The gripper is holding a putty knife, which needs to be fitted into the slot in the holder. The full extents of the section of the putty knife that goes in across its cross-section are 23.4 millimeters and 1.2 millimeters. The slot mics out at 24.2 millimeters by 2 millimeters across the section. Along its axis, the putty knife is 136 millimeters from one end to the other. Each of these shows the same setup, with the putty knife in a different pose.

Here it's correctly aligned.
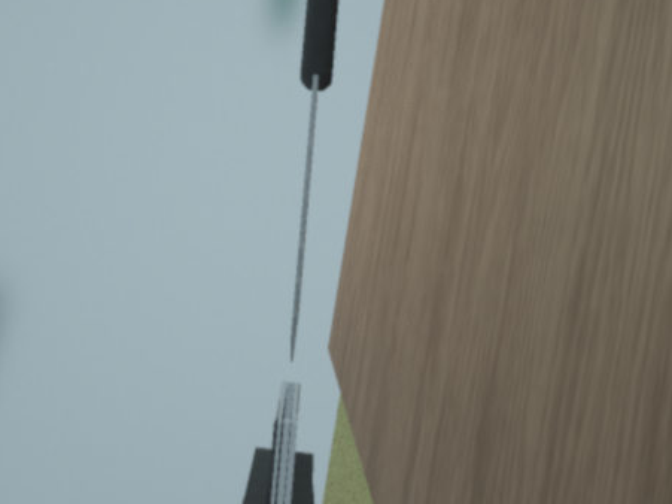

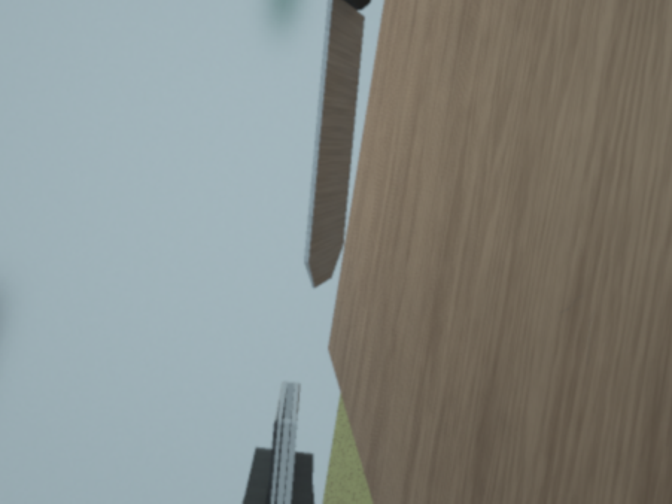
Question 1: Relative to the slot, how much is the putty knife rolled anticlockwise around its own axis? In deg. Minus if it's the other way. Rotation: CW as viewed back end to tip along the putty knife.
-24

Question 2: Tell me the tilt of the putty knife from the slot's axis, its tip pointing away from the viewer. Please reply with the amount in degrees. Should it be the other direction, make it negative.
10
